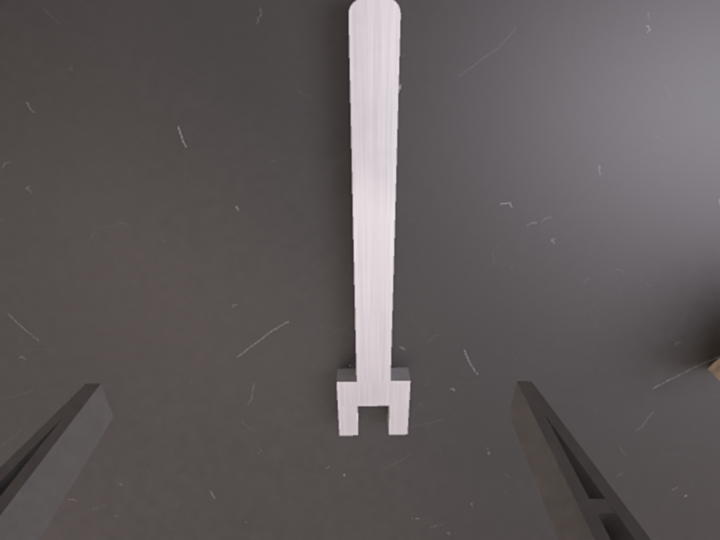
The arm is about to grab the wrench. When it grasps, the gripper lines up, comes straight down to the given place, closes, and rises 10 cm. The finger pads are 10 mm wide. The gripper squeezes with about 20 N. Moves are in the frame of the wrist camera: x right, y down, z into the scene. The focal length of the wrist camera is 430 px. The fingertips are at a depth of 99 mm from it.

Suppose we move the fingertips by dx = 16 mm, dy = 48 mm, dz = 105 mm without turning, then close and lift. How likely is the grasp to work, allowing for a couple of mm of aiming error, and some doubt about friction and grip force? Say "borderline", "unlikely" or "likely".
borderline
